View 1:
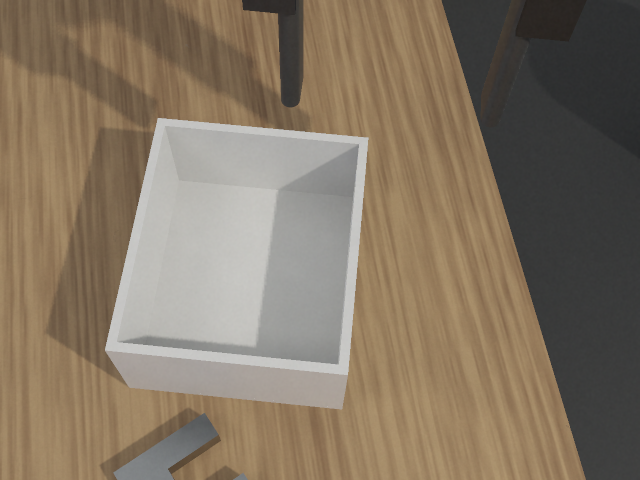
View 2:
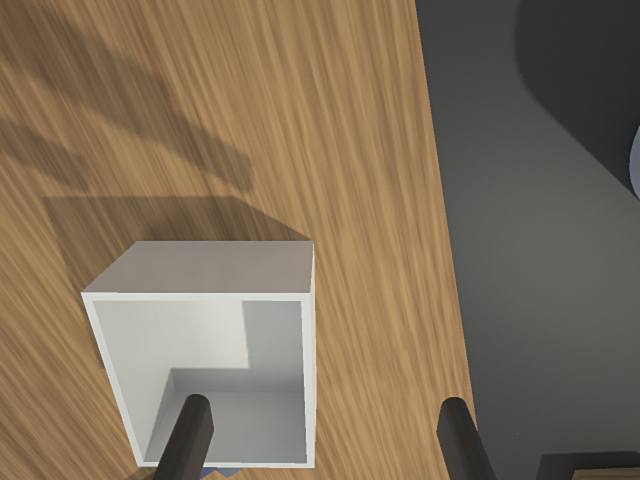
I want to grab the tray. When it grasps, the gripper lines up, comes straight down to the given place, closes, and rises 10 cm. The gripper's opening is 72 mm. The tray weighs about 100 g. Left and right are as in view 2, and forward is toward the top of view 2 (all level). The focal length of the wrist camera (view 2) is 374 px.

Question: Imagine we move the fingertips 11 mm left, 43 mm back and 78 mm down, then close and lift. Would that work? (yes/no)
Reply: yes

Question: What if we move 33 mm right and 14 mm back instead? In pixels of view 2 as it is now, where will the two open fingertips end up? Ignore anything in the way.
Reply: (317, 445) and (533, 448)
